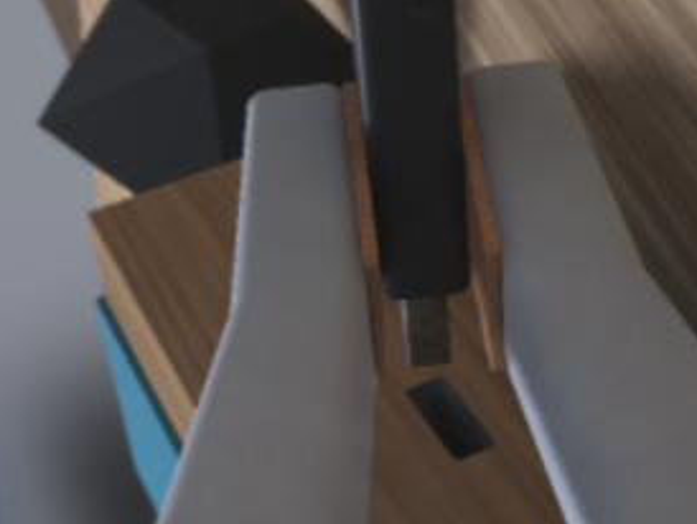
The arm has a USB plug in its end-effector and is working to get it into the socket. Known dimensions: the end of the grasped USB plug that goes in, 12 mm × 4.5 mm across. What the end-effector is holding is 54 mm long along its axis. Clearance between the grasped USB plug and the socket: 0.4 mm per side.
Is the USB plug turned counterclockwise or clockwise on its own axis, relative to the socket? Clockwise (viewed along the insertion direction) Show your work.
Across its tip, its midline runs from (404,329) to (445,325)
Matched to the socket, that would run from (406,334) to (443,320)
So it's rolled about 22° clockwise
Answer: Clockwise
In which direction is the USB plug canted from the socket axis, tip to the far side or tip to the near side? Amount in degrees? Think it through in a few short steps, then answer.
Tip at (424,327)
30 mm back along its center line: (407,104)
If it were straight, that would be at (405,99)
The difference has a component of 5.3 px to the near side
At about 5.79 px/mm, that's 5.3 / 5.79 = 0.9 mm
Its back end leans asin(0.9 / 30) = 2° that way, so its tip points to the far side
Answer: Far side, 2°
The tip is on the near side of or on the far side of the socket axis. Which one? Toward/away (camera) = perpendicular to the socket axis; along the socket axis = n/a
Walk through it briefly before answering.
Tip at (424,327), socket at (449,417)
Gap along the axis ≈ 15.3 mm
Pushed straight in, it lands at (433,426)
Its miss has a component of 8.7 px to the near side
Scale that way ≈ 6.43 px/mm
Offset = 8.7 / 6.43 = 1.4 mm
Answer: Near side
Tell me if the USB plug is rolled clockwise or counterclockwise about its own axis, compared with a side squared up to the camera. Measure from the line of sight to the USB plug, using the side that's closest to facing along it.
Counterclockwise
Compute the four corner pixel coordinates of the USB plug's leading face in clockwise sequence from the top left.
(398,291), (439,287), (452,365), (409,369)
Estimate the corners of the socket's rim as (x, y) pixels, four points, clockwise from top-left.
(403,390), (442,374), (497,444), (456,462)
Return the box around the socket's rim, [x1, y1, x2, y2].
[403, 374, 497, 462]
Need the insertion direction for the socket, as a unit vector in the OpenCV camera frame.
[0.12, 0.82, 0.56]
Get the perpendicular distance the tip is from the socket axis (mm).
2.4 mm
